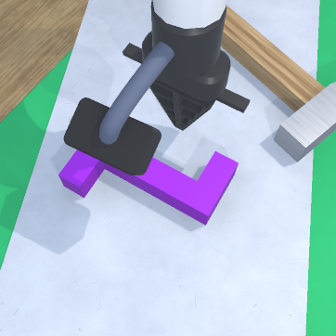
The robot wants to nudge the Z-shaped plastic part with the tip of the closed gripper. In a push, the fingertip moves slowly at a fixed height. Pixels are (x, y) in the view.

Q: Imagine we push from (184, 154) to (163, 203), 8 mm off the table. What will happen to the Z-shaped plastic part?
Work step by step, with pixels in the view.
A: In the view, it goes mostly down.
The center of mass is at (149, 174).
The push's line passes right of the center of mass.
Pushing down, right of the center of mass, turns it clockwise.
Answer: It slides, and turns clockwise by about 25° (seen from above).
